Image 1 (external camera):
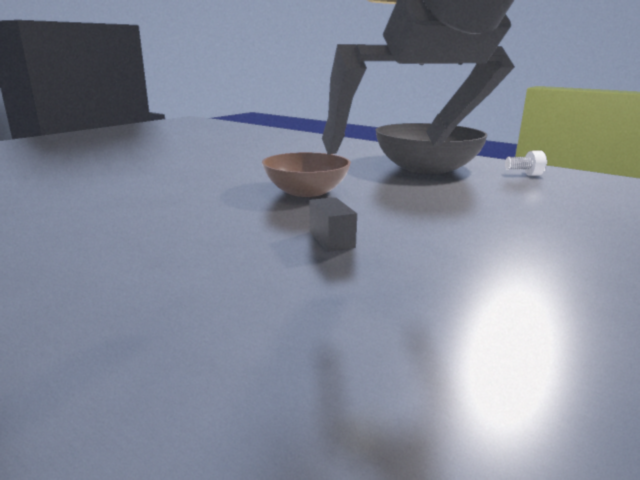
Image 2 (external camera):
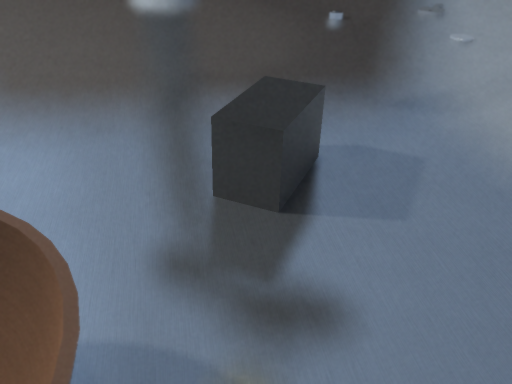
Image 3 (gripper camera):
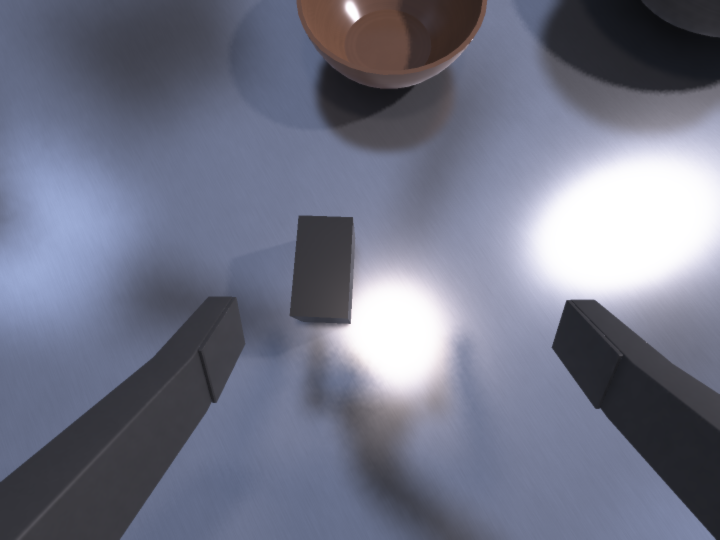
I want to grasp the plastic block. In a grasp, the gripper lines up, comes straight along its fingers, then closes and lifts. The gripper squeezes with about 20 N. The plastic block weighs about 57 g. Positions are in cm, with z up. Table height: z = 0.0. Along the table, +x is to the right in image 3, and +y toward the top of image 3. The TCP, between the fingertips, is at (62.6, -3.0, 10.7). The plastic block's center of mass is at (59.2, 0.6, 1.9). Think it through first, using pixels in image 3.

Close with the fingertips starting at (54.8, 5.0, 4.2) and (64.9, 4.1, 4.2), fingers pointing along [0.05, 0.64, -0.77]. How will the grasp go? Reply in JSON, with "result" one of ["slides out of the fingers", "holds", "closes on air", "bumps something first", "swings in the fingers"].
Open fingertips: (245, 187) and (427, 200)
Their height above the table: 4.2 cm
Way in: clear.
Between the pads: nothing. They close 0.2 cm to the side of it.
Answer: {"result": "closes on air"}
